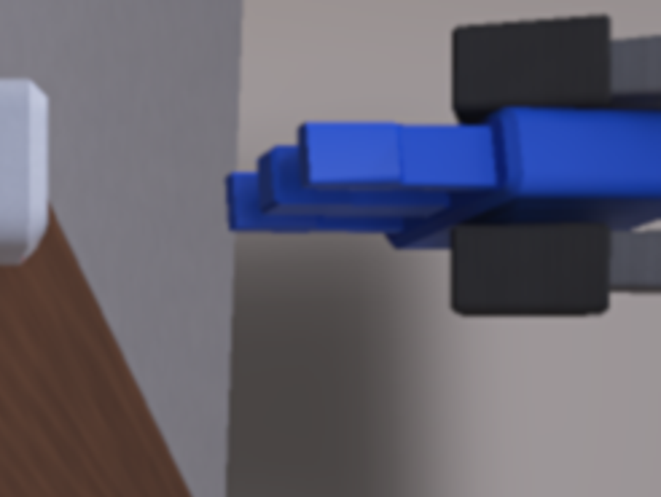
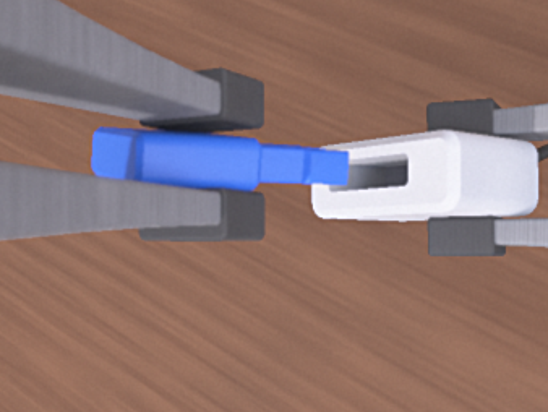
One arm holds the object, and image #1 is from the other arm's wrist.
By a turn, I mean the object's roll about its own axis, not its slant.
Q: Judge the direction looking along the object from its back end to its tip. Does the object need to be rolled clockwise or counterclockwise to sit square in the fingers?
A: counterclockwise
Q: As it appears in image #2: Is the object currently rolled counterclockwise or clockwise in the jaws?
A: clockwise
